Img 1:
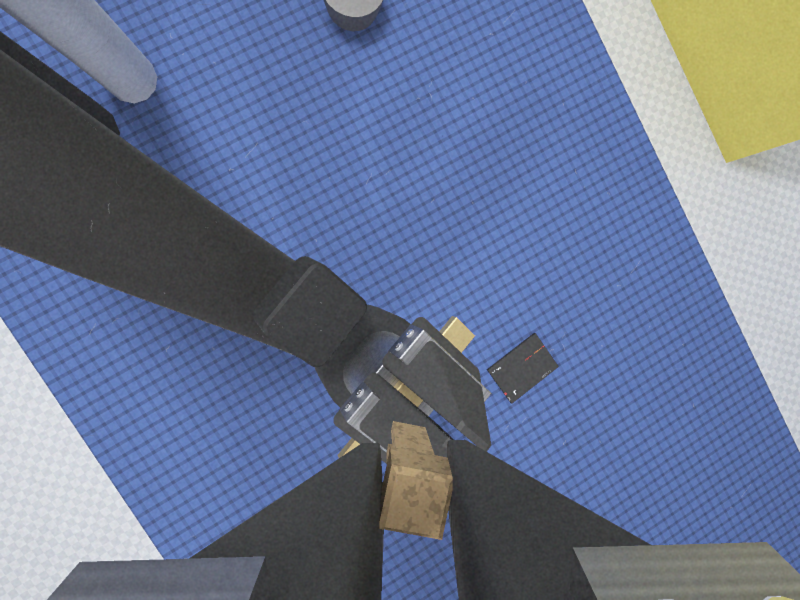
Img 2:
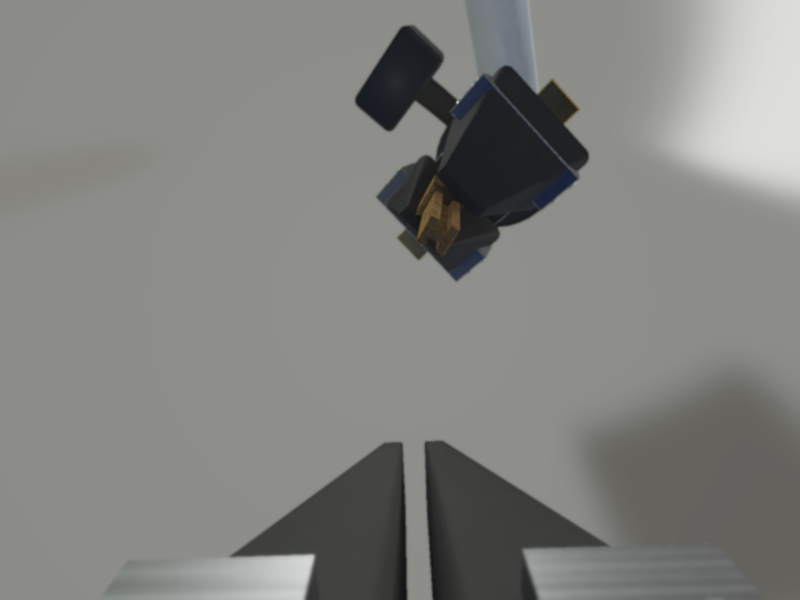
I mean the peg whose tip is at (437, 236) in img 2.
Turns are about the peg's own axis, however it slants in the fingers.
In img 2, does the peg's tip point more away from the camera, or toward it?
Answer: toward
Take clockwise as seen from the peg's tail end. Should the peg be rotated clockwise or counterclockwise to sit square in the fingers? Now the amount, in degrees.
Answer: 14° counterclockwise
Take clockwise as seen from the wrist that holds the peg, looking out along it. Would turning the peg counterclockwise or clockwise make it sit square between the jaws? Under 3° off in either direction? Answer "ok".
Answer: counterclockwise
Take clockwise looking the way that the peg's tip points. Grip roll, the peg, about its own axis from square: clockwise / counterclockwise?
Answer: clockwise
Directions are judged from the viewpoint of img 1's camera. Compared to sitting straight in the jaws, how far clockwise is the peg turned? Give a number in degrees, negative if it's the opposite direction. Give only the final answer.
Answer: 14
